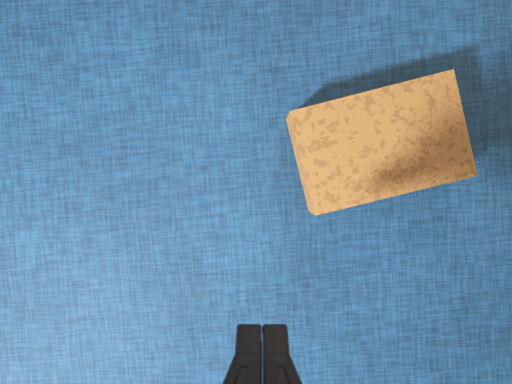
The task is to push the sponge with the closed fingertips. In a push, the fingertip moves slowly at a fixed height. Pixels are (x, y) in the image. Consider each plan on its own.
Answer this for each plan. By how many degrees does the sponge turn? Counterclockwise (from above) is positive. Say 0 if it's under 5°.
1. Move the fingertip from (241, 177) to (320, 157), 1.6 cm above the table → 0
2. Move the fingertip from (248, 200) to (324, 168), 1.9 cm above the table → 0
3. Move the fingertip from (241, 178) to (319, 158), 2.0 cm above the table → 0
